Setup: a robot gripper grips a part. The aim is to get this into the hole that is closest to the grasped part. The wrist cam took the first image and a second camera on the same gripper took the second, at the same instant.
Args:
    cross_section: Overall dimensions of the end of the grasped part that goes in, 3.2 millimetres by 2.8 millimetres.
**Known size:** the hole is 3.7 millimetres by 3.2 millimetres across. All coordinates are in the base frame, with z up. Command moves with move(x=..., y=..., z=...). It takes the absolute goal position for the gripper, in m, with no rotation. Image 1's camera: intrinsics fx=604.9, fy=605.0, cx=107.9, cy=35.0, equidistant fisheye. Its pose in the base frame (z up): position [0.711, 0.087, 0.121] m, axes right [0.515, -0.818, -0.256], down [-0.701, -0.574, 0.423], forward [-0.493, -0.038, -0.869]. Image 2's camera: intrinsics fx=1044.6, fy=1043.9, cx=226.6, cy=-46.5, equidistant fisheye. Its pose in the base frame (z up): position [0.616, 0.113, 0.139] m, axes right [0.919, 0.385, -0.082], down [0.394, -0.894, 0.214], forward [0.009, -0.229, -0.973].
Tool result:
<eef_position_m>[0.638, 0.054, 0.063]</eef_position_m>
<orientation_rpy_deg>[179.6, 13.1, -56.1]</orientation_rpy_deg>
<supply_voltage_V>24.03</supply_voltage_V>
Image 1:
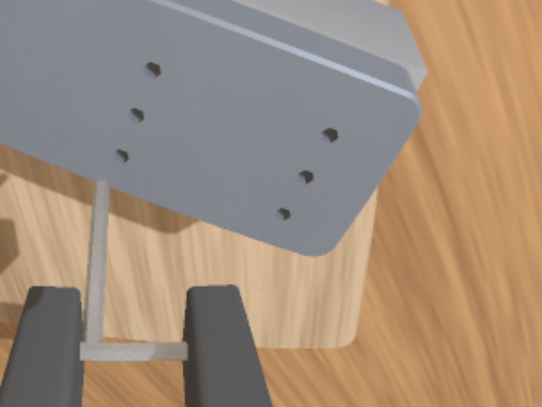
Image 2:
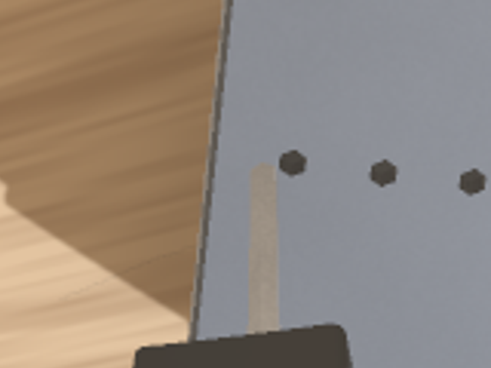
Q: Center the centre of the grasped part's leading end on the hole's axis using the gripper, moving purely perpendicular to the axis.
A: move(x=0.642, y=0.054, z=0.063)

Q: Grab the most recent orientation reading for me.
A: [179.6, 13.1, -56.1]
